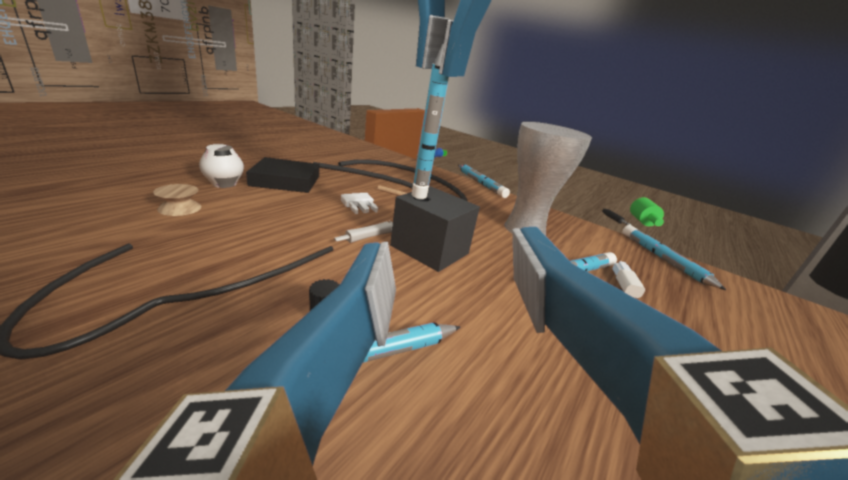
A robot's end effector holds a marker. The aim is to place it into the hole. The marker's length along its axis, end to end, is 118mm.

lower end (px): [419, 195]
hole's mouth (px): [421, 198]
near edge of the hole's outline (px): [421, 201]
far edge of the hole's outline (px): [422, 195]
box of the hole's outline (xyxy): [413, 194, 429, 201]
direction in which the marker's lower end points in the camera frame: [-0.17, 0.82, 0.55]
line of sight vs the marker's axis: 63°
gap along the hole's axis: 1 mm
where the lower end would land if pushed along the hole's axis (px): [418, 197]
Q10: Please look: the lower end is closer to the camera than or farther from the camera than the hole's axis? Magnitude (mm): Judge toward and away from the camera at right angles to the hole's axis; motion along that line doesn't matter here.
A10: Hard to tell from this view: somewhere between 6 mm closer and 5 mm farther. A closer look or another angle would help.
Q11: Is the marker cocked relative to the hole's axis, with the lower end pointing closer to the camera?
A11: no
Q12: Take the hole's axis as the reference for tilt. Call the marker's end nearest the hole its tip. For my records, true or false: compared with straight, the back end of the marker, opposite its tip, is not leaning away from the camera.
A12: True
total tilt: 6°
